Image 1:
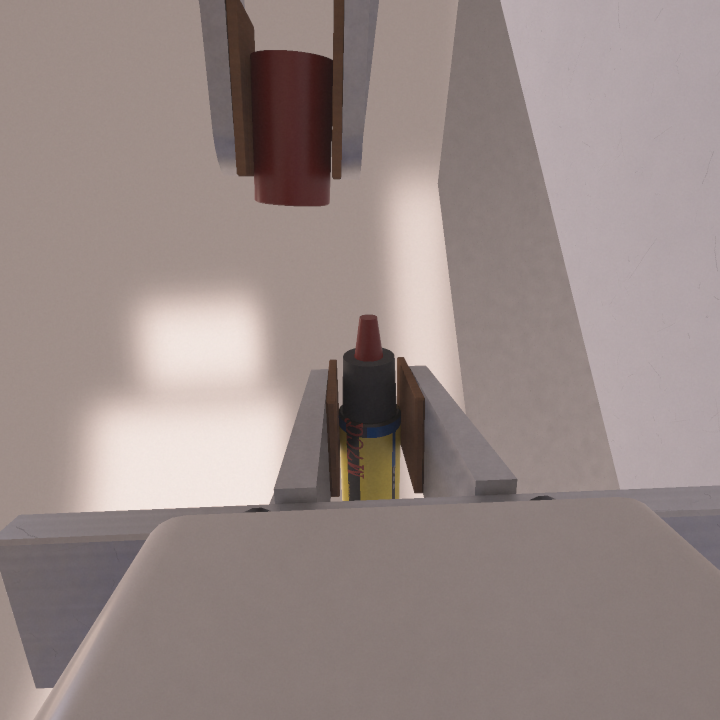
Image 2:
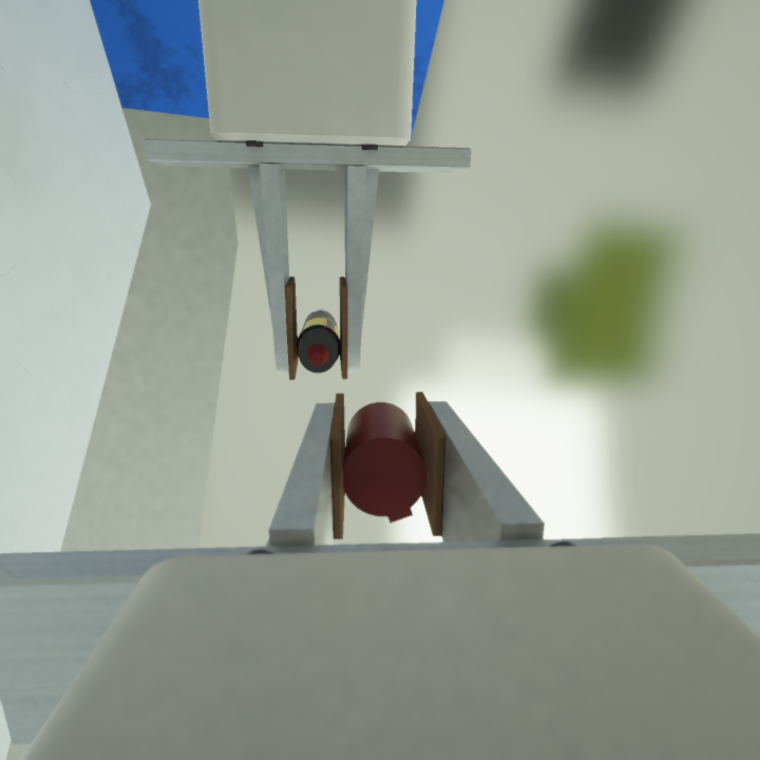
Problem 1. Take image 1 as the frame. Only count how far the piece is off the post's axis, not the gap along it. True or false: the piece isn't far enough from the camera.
False
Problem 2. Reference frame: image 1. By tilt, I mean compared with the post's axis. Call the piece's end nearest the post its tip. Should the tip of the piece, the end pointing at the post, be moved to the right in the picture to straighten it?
Yes
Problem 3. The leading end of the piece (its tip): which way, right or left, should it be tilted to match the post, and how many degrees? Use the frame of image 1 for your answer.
Right, 5°
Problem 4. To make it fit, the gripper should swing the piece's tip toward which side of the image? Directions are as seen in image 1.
Right
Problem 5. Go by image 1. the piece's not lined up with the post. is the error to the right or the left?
to the left
